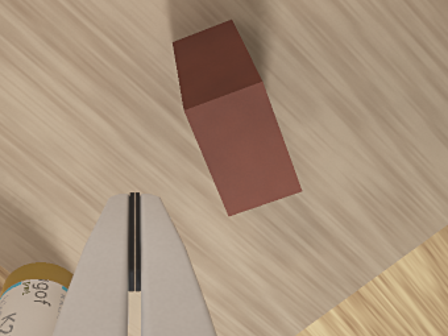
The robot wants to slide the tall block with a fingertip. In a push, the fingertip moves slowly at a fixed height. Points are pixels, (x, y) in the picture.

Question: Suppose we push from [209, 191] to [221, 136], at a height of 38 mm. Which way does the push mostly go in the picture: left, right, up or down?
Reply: up

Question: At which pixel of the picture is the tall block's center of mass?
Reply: [230, 108]

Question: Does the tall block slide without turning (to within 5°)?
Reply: Yes
